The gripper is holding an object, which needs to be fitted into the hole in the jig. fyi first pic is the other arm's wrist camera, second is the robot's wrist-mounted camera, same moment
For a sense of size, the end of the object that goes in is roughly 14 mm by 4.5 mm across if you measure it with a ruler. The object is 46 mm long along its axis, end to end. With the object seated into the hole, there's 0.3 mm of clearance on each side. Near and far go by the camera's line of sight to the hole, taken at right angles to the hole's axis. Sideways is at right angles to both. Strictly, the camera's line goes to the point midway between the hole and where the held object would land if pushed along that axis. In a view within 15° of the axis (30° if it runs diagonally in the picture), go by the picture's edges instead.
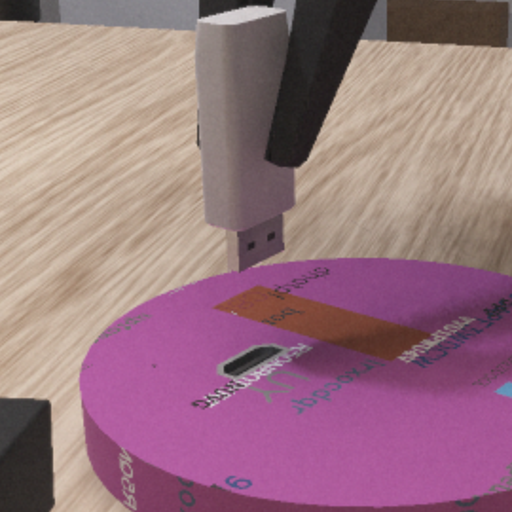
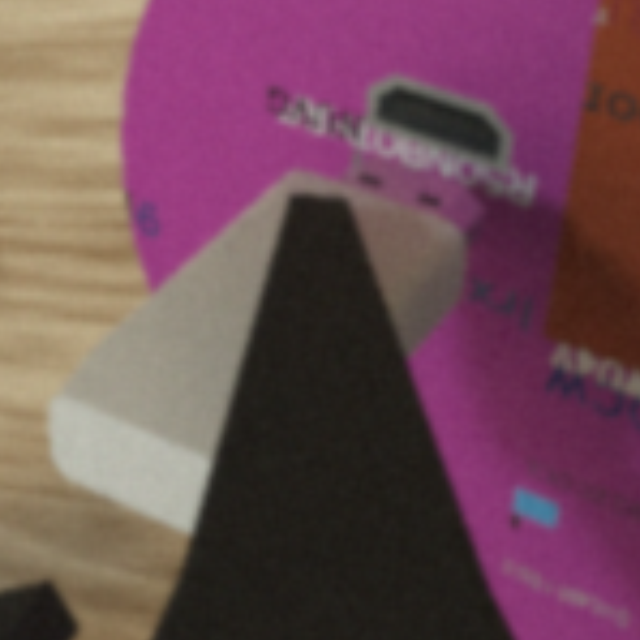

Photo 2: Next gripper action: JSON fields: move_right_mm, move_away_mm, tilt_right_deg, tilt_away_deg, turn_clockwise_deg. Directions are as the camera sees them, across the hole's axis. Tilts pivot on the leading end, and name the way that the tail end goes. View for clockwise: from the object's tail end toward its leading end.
{"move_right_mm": -3.4, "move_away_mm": 6.4, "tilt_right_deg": 0, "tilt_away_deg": 0, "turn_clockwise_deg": 1}

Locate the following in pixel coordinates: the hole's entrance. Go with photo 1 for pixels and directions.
(250, 360)

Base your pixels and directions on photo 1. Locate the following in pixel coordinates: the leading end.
(252, 259)

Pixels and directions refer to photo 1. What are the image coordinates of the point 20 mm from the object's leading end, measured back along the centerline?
(248, 158)

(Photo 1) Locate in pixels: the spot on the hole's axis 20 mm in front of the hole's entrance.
(246, 263)

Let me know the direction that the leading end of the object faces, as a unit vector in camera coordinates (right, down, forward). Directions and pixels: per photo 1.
[0.00, 0.89, 0.45]

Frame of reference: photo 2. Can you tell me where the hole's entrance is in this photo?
(438, 120)

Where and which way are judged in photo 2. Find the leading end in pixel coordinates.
(418, 189)

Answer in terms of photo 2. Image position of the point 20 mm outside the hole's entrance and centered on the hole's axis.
(348, 210)

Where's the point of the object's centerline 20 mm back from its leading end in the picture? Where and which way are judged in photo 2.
(314, 296)

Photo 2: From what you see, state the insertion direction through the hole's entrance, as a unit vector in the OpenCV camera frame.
[0.48, -0.46, 0.74]

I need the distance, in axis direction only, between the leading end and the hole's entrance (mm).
18

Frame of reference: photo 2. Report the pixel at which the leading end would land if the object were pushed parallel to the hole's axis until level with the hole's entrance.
(496, 108)

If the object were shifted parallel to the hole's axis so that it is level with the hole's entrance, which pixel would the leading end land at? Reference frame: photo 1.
(256, 344)
